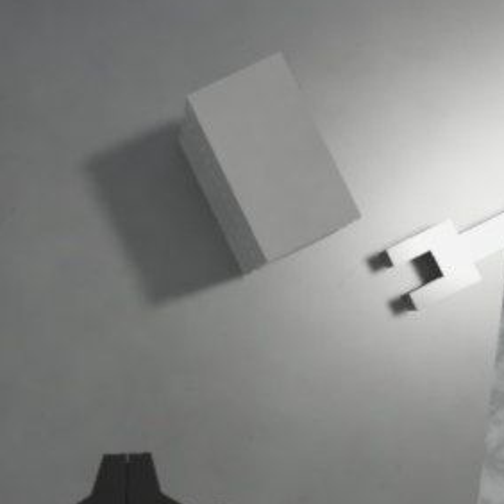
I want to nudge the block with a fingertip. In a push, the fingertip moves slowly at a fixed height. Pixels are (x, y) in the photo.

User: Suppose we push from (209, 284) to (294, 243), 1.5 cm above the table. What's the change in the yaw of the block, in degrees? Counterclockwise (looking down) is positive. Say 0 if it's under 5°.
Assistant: 37

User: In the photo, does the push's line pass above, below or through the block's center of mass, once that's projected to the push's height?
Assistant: Below it

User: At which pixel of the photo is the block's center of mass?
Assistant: (260, 175)

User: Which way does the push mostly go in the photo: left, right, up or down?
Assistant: right
